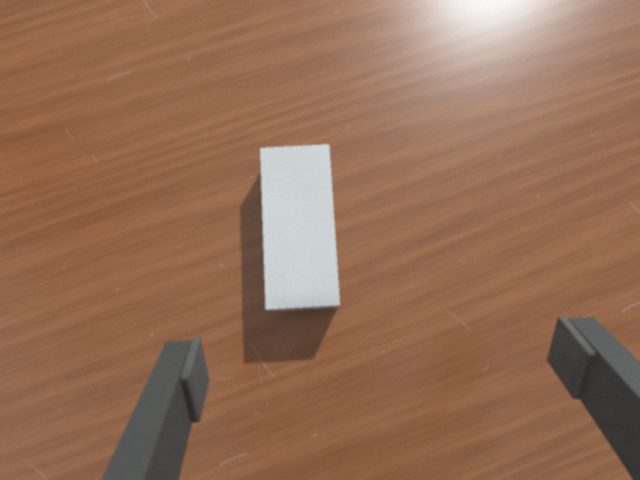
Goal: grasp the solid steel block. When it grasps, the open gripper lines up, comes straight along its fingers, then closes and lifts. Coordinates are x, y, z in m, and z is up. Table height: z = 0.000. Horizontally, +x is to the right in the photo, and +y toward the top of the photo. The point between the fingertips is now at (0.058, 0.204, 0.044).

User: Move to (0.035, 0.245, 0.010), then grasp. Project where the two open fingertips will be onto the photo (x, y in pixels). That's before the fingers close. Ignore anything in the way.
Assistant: (169, 233) and (426, 219)

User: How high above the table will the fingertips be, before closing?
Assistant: 0.010 m

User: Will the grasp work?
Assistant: Yes
